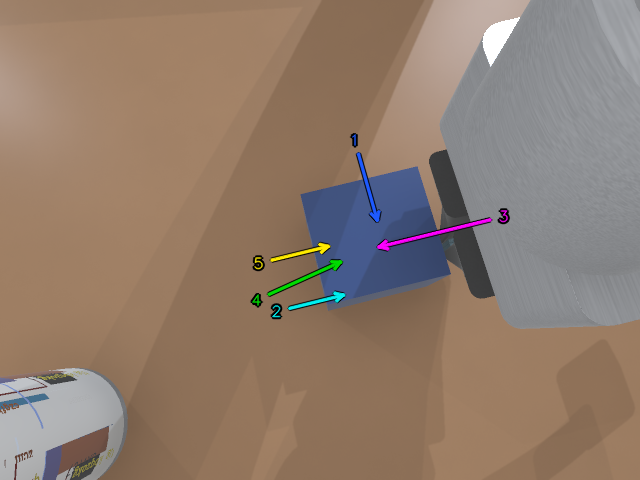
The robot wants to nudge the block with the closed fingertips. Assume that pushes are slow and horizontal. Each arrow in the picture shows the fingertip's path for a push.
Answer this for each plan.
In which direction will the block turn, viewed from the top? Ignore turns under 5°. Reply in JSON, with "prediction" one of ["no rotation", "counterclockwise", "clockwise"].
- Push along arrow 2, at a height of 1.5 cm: {"prediction": "counterclockwise"}
